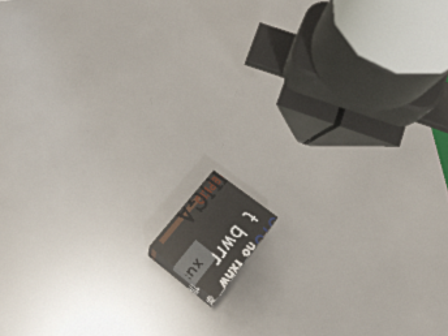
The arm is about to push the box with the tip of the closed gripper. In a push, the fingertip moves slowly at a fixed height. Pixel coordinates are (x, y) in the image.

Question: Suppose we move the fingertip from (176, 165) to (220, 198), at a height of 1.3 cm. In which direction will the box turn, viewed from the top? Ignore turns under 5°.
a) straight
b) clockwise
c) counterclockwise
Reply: b
